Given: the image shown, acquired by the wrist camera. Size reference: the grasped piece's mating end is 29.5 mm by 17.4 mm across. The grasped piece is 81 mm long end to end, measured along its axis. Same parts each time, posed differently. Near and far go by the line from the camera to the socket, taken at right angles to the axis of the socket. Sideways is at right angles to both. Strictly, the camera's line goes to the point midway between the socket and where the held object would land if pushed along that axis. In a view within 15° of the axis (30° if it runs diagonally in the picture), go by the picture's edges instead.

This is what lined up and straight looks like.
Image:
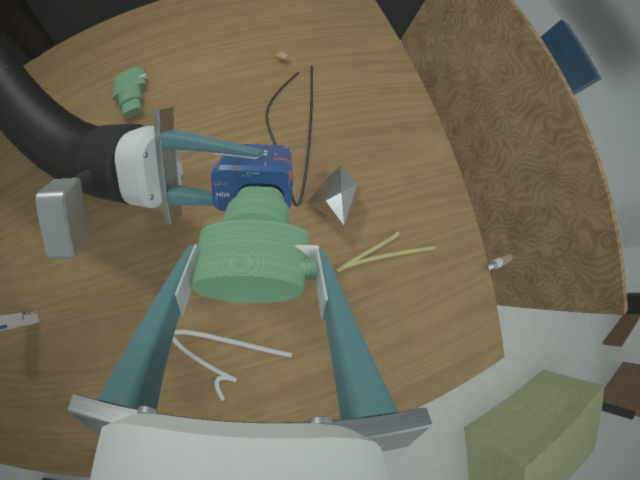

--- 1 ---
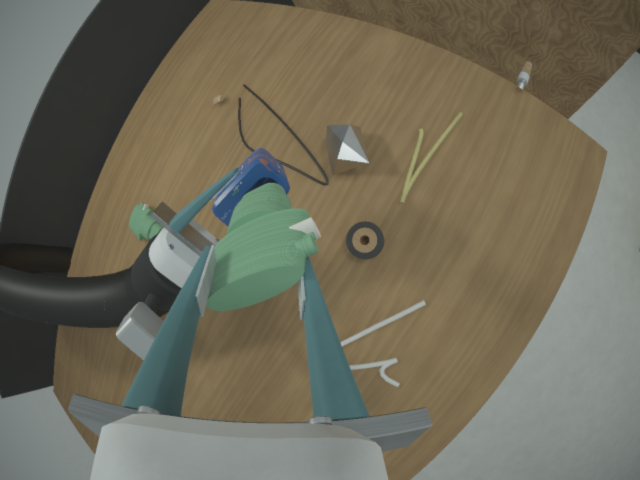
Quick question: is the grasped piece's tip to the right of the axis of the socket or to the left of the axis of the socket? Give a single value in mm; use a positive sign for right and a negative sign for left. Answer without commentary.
2
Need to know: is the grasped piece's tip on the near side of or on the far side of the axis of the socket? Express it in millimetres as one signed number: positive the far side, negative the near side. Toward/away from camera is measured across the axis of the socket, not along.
-2
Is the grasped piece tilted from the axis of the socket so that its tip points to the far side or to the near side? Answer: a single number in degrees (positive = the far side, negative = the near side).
-7
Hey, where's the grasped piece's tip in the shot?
[263, 199]

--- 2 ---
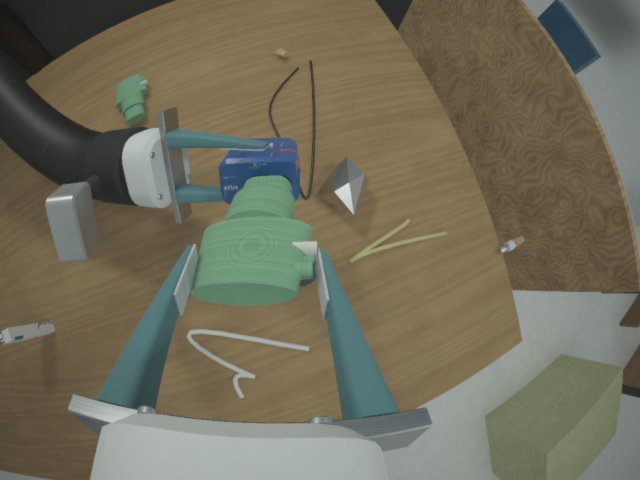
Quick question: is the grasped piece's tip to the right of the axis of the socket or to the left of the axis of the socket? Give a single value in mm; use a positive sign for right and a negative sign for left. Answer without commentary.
-1
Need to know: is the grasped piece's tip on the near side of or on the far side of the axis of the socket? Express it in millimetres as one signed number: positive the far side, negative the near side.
-3
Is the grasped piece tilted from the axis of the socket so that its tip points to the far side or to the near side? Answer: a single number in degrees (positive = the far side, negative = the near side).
-8
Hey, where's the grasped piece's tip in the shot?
[267, 187]

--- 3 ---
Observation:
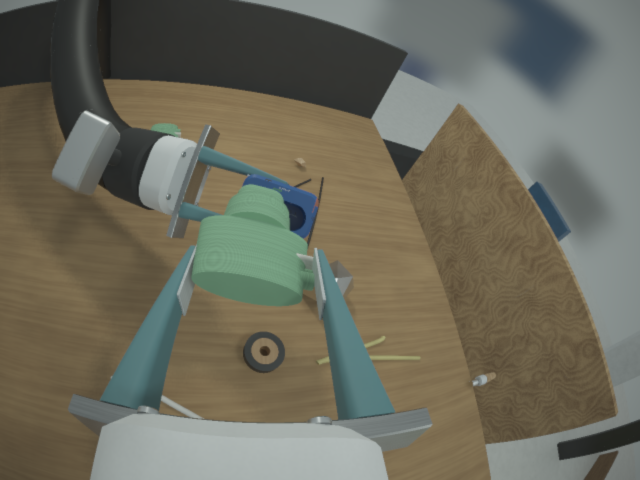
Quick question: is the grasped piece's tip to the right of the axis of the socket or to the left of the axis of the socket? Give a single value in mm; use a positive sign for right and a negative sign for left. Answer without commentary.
-15
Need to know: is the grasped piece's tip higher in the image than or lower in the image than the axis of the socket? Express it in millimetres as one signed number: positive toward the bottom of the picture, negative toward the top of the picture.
-10
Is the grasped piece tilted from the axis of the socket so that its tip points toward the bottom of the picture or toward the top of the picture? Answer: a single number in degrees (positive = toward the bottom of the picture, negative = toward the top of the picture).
-30
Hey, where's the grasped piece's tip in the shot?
[260, 199]

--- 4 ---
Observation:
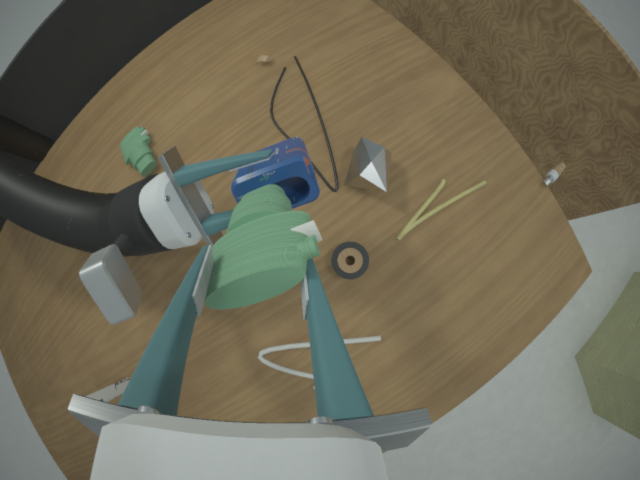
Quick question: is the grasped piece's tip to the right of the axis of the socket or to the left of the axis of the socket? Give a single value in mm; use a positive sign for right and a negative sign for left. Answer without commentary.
-14
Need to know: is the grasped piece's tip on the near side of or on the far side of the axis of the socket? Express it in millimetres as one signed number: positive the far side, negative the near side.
5
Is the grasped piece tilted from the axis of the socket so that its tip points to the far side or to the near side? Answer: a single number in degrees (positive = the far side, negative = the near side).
0
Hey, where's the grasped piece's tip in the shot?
[262, 200]

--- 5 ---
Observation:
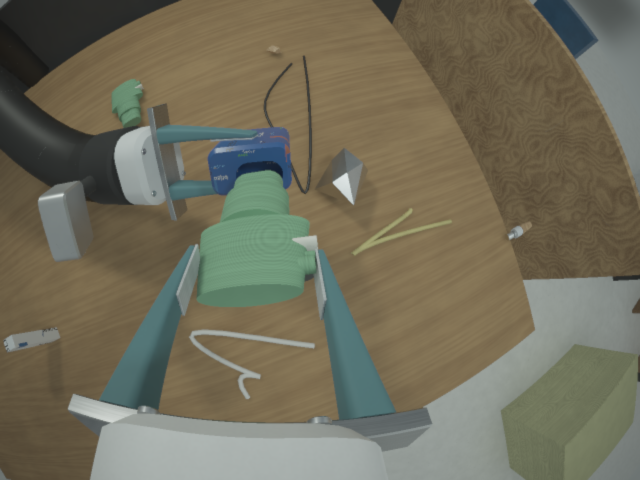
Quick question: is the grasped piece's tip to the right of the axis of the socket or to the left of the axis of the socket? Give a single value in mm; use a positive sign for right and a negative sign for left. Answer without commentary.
1
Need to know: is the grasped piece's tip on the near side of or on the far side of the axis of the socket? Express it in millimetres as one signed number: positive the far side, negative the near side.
3
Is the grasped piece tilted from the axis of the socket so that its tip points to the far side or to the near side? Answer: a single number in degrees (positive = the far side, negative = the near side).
-11
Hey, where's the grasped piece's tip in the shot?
[258, 183]

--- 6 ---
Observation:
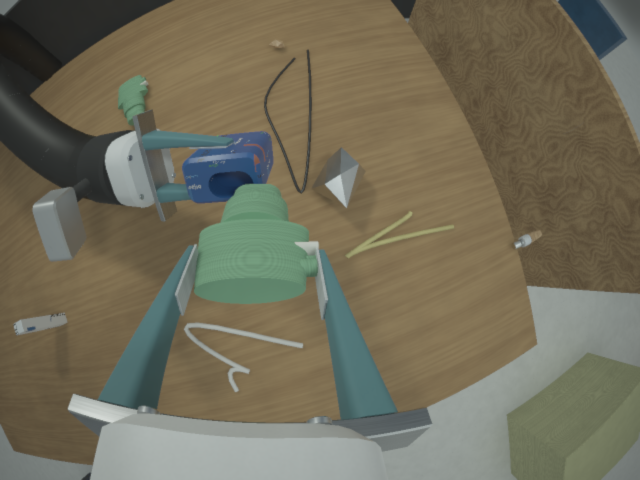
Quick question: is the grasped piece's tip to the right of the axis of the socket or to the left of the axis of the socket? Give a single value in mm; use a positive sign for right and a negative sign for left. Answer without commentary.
18
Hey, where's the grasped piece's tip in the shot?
[257, 196]

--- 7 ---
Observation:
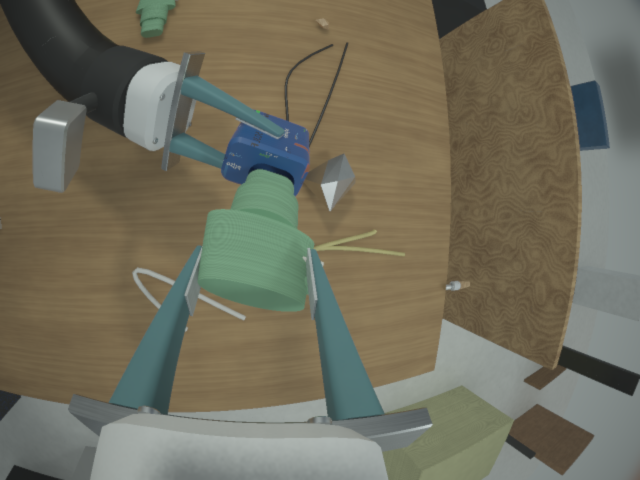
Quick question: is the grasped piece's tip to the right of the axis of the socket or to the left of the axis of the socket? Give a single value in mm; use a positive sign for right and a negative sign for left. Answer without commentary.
0
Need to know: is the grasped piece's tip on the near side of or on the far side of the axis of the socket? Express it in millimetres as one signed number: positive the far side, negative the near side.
0
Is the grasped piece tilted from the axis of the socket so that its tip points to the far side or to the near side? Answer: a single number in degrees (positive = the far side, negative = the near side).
0
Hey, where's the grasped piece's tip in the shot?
[270, 184]
